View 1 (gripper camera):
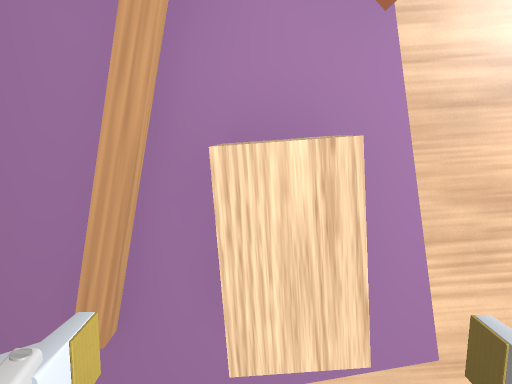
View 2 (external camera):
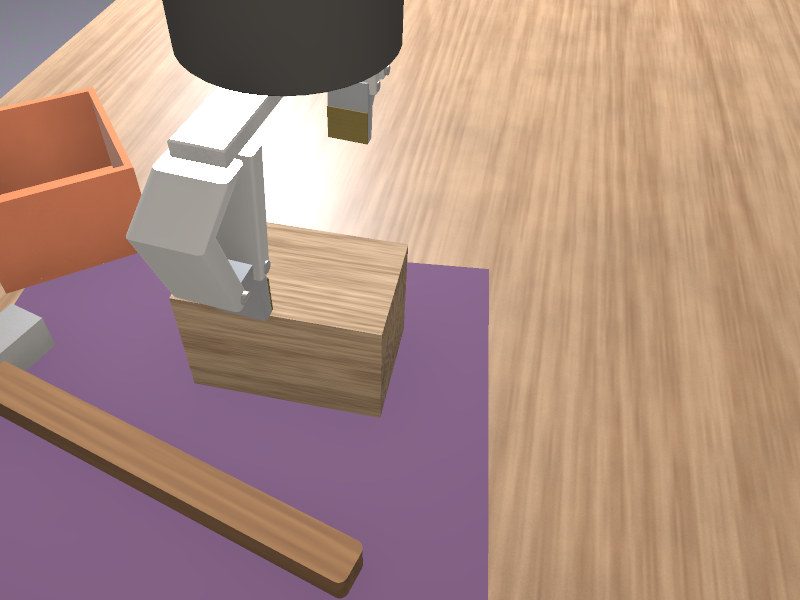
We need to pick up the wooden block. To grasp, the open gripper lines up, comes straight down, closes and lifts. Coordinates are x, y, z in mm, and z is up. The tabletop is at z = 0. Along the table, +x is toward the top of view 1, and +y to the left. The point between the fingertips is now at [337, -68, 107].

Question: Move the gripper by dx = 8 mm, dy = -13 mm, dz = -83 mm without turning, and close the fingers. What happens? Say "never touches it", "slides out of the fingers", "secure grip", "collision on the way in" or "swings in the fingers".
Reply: secure grip

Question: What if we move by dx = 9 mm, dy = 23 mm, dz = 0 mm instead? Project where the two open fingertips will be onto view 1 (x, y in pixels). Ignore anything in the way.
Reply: [18, 314] and [391, 317]

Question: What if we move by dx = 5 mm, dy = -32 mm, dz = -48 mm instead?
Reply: [220, 271] and [480, 273]

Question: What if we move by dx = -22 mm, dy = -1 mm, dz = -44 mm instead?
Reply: [147, 336] and [408, 337]
